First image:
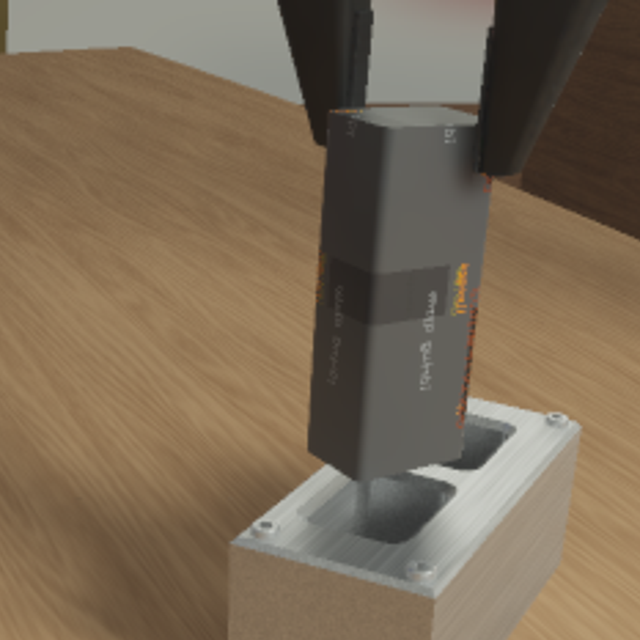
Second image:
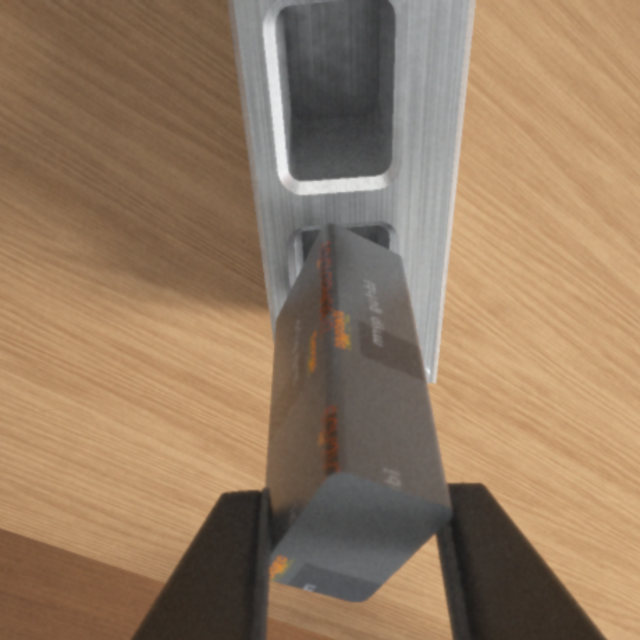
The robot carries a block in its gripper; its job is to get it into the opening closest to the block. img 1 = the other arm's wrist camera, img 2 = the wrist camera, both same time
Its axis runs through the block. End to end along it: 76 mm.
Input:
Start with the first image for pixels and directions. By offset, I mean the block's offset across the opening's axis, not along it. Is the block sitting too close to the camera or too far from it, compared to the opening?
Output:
Too far
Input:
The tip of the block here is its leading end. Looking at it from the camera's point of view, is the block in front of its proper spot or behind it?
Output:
behind
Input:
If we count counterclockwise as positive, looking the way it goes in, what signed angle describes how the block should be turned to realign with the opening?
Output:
30°
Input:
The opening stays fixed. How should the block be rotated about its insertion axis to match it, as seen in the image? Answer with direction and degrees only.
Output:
counterclockwise 30 degrees
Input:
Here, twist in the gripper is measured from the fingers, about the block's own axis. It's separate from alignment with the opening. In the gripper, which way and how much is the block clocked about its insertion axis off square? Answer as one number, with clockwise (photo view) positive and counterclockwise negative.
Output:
29°
